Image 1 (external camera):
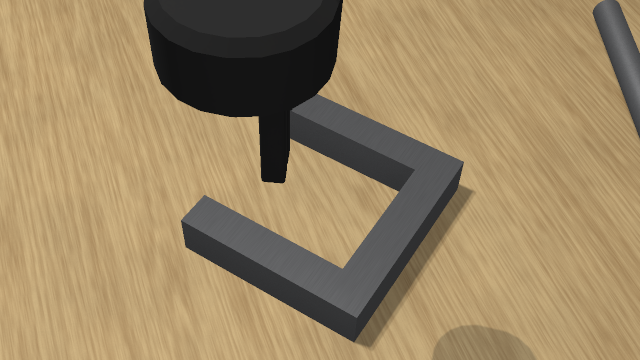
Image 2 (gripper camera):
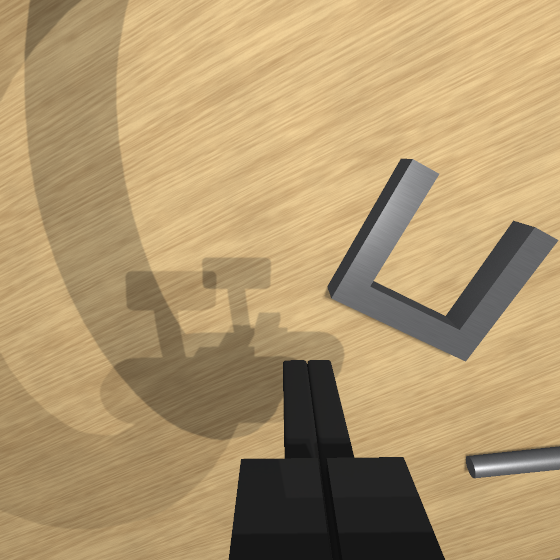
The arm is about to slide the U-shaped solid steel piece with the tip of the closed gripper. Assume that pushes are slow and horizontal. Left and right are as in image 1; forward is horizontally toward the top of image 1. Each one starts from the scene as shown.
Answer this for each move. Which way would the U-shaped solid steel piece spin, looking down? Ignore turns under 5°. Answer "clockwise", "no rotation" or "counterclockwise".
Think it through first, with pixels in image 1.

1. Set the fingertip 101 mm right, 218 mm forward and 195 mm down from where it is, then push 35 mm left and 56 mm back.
Center of mass: (344, 213)
Path: (424, 115) to (381, 172)
Looking along the push, its line passes 1 mm right of the center of mass.
That leaves almost no lever to turn it.
Answer: no rotation

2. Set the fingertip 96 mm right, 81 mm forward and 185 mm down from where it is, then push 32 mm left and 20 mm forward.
Center of mass: (344, 213)
Path: (436, 261) to (384, 234)
The line of the push goes through the center of mass.
That leaves almost no lever to turn it.
Answer: no rotation

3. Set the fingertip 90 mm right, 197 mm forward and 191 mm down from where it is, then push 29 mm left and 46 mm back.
Center of mass: (344, 213)
Path: (413, 132) to (376, 180)
Looking along the push, its line passes 1 mm left of the center of mass.
That leaves almost no lever to turn it.
Answer: no rotation

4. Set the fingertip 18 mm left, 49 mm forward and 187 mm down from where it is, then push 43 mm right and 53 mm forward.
Center of mass: (344, 213)
Path: (253, 303) to (323, 234)
Looking along the push, its line passes 1 mm left of the center of mass.
That leaves almost no lever to turn it.
Answer: no rotation

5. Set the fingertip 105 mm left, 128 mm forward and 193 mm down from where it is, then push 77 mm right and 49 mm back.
Center of mass: (344, 213)
Path: (130, 206) to (241, 268)
Looking along the push, its line passes 68 mm right of the center of mass.
Pushing on the right turns it counterclockwise.
Answer: counterclockwise

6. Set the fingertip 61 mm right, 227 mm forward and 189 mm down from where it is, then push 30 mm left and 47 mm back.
Center of mass: (344, 213)
Path: (370, 100) to (331, 146)
Looking along the push, its line passes 40 mm right of the center of mass.
Pushing on the right turns it counterclockwise.
Answer: counterclockwise

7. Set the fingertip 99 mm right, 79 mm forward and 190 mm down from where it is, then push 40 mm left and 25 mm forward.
Center of mass: (344, 213)
Path: (440, 268) to (376, 235)
The line of the push goes through the center of mass.
That leaves almost no lever to turn it.
Answer: no rotation
